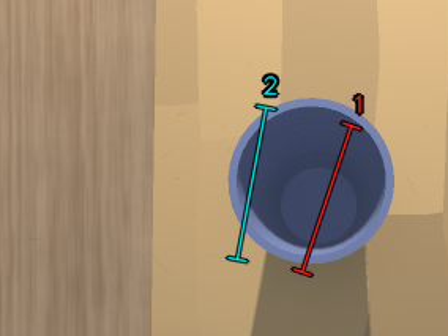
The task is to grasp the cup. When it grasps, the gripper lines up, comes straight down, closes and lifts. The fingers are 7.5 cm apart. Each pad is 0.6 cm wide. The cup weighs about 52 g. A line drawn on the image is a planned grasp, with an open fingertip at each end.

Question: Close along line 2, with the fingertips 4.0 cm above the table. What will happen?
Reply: It slips out as the fingers close.
